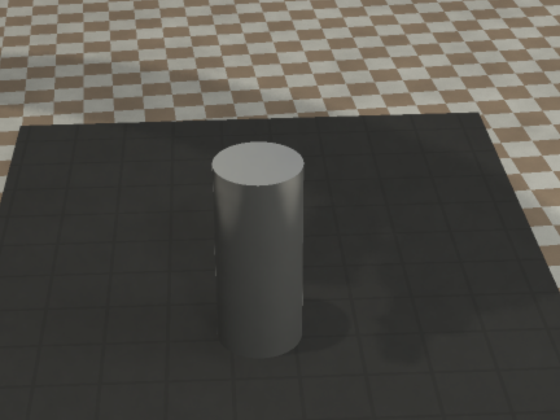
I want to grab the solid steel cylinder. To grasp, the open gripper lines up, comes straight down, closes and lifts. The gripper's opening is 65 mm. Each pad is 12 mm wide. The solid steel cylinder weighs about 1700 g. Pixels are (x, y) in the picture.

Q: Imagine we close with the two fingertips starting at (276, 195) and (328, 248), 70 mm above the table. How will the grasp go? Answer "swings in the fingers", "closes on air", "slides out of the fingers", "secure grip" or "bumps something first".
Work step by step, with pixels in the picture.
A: Way in: clear.
The fingers overlap it by 44 mm from their tips.
They meet a corner or a slope.
That's too steep for friction to hold.
Answer: slides out of the fingers
